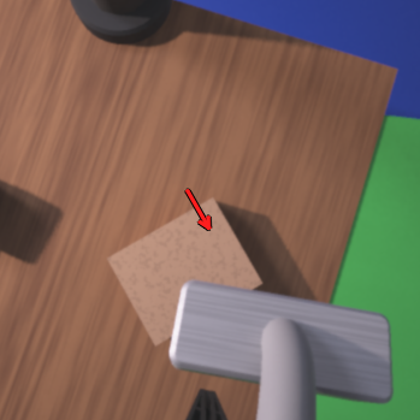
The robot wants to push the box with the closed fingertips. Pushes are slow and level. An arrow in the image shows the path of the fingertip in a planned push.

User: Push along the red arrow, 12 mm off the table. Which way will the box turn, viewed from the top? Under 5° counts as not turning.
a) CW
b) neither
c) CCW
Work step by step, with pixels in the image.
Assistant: The push goes from (187, 190) to (208, 227).
In the image, it goes mostly down.
The center of mass is at (185, 268).
The push's line passes right of the center of mass.
Pushing down, right of the center of mass, turns it clockwise.
Answer: a
